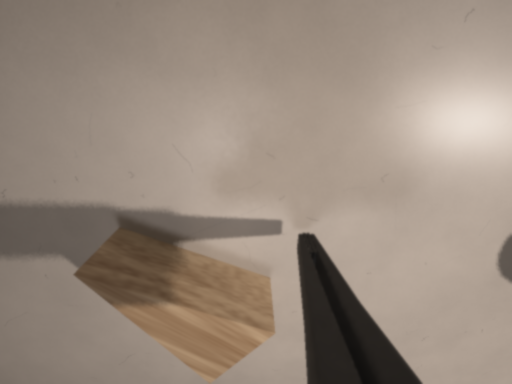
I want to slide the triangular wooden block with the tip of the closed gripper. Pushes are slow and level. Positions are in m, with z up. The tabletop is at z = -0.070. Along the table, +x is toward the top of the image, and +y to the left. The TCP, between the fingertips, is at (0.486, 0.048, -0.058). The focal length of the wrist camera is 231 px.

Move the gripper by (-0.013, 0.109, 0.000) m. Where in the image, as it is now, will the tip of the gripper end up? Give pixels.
(89, 262)

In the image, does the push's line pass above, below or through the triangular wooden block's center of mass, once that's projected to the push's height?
Above it

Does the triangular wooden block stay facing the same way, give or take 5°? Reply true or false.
false

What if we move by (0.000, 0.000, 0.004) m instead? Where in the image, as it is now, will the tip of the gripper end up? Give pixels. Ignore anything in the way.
(306, 244)
